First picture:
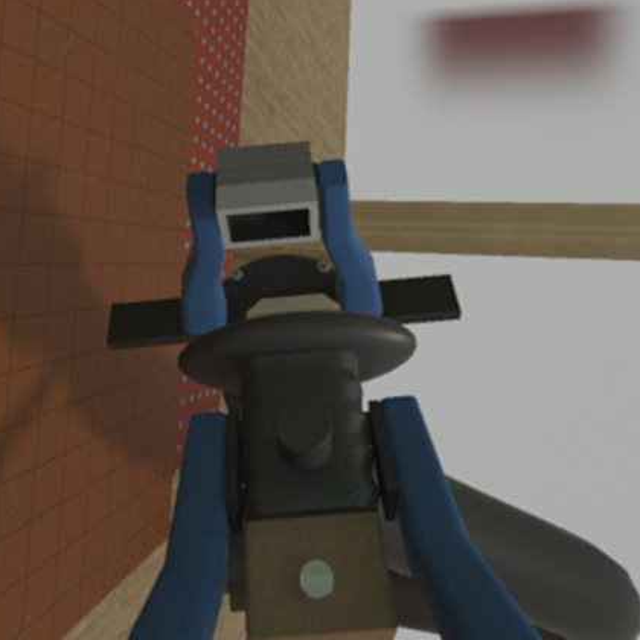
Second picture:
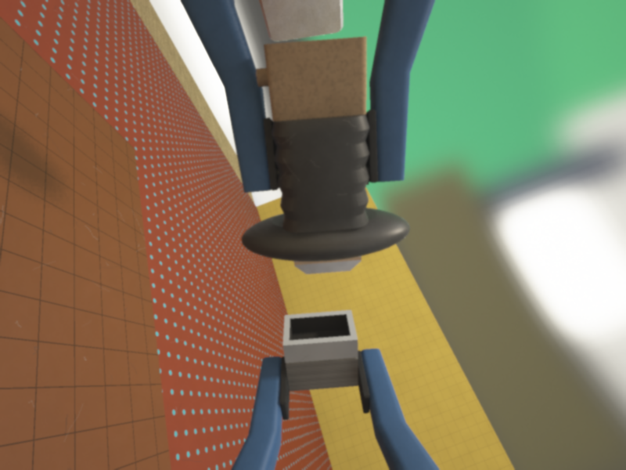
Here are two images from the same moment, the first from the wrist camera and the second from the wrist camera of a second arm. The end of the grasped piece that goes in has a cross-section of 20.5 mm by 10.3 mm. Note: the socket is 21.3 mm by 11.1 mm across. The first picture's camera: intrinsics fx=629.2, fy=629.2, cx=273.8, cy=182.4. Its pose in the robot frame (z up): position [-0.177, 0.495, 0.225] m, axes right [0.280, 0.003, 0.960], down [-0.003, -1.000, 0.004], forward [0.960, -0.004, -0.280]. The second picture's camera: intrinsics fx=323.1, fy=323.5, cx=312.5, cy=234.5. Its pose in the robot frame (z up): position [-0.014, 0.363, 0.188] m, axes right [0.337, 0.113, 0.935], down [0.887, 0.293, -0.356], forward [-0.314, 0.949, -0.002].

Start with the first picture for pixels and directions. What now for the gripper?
Shift the grasped piece 4.2 mm left. Then slide it straight in.
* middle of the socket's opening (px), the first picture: (269, 225)
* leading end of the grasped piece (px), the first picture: (292, 305)
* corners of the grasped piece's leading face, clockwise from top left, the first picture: (261, 299), (322, 293), (322, 311), (264, 316)
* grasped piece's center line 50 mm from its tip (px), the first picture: (313, 546)
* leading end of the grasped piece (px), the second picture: (327, 266)
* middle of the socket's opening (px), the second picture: (319, 326)
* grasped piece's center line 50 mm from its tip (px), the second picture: (317, 102)
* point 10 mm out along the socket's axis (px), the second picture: (317, 304)
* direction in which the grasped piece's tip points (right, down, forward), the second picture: [0.07, 0.89, 0.45]
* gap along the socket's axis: 25.1 mm
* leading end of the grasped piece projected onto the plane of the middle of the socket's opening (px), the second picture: (330, 325)
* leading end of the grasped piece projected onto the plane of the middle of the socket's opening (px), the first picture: (285, 223)
